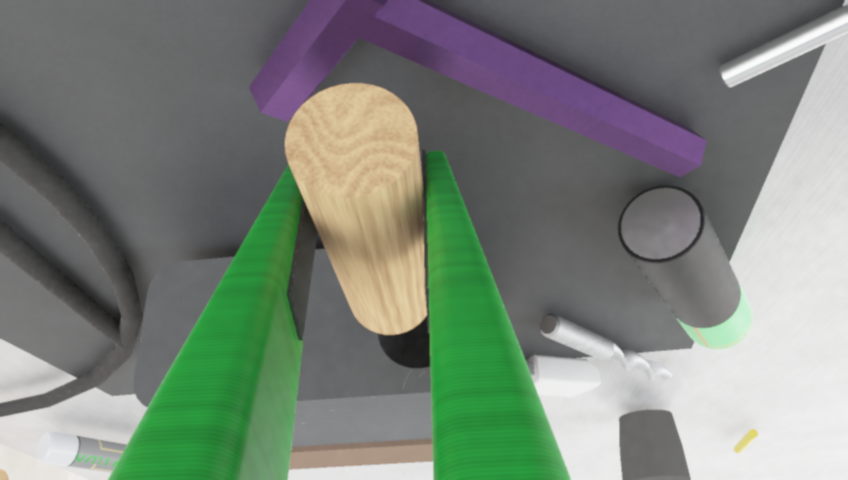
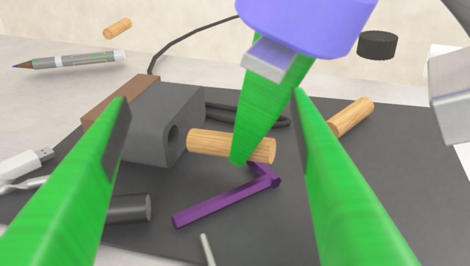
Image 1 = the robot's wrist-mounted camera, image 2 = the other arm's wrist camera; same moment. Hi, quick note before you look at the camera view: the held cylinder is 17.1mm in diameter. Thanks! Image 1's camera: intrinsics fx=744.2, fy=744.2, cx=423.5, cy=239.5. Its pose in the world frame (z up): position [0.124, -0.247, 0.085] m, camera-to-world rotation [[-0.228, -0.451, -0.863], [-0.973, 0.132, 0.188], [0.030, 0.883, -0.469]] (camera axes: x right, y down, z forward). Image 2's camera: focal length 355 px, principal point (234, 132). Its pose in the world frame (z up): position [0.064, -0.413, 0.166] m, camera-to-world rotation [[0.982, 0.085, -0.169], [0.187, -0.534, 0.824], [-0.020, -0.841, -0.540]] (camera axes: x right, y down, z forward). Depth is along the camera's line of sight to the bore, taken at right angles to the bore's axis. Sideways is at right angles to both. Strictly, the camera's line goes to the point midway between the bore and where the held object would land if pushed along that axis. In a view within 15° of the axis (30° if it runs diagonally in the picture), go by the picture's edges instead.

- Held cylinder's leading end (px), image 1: (391, 293)
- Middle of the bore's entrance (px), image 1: (418, 328)
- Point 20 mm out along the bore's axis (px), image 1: (404, 290)
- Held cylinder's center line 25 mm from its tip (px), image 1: (378, 245)
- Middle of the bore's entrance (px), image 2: (173, 137)
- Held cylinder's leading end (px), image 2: (192, 140)
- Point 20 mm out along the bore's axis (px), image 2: (199, 141)
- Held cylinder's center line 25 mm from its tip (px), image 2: (223, 144)
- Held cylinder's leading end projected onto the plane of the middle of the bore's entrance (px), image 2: (175, 137)
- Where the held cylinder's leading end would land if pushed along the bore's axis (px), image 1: (400, 317)

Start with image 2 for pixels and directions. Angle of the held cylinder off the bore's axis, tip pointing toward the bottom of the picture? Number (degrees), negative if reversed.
1

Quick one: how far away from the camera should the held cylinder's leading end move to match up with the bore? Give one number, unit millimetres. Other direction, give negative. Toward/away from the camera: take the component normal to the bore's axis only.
-4.8

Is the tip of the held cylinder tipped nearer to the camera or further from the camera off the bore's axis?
Further

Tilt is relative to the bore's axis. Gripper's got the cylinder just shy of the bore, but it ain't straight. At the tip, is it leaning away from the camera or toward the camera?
Away

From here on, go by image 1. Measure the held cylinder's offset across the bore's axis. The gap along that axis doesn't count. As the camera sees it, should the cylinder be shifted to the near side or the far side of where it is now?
the near side

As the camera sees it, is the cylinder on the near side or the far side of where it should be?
the far side
